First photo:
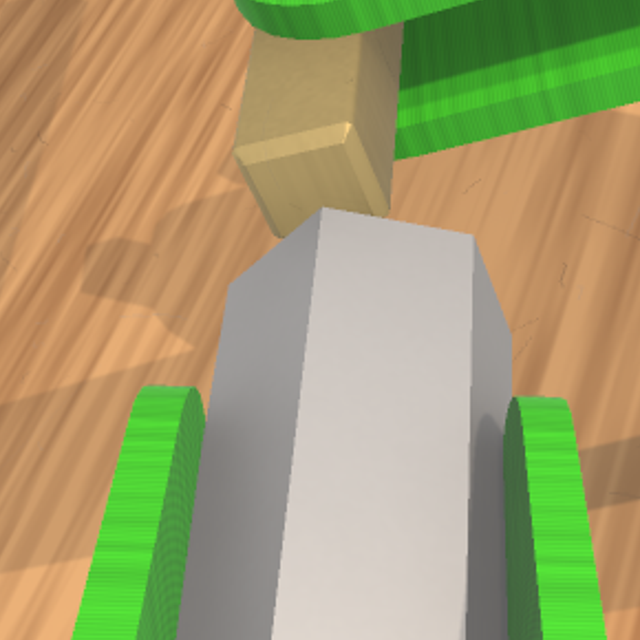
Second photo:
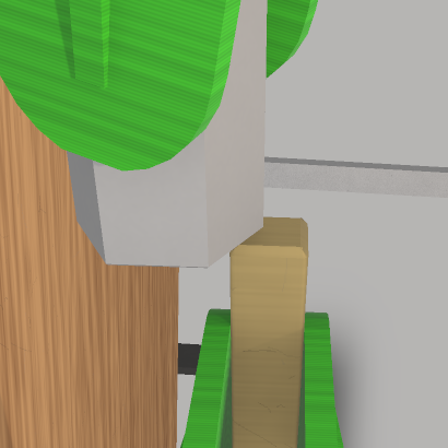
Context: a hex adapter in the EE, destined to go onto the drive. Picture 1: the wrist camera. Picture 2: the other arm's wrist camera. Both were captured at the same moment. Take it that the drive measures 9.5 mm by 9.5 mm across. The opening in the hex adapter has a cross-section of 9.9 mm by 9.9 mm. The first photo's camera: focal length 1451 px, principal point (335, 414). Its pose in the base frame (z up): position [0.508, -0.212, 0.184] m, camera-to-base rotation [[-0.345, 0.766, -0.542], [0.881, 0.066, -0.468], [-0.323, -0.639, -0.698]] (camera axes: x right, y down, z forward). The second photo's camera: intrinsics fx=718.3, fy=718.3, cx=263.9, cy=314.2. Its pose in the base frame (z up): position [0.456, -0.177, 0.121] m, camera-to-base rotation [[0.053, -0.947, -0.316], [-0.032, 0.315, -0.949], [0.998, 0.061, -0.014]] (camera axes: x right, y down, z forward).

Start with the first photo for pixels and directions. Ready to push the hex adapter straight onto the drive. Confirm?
Not yet. Shift the hex adapter 5.5 mm to the left and 11.1 mm toward the viewer. Then slide it straight on.
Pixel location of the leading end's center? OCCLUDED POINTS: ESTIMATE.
(371, 308)
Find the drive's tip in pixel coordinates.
(311, 192)
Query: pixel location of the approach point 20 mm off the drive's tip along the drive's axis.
(285, 398)
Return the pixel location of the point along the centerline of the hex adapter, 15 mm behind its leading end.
(360, 456)
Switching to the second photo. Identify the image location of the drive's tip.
(270, 230)
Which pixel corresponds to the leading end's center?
(170, 226)
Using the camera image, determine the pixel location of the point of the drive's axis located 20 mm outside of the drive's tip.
(274, 67)
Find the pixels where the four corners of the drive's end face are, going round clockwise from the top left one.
(240, 215), (302, 217), (302, 247), (236, 245)
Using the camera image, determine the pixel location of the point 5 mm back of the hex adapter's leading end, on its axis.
(167, 188)
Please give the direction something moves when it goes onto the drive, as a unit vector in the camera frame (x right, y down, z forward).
[-0.02, 0.82, 0.57]
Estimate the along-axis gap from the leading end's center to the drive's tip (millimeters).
0.6
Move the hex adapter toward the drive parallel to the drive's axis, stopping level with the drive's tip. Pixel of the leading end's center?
(170, 230)
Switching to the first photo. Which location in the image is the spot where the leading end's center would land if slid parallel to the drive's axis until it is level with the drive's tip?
(372, 302)
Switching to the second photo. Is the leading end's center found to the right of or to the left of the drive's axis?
Left
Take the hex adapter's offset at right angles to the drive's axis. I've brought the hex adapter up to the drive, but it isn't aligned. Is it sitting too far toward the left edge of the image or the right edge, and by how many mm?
The left edge, 12.4 mm
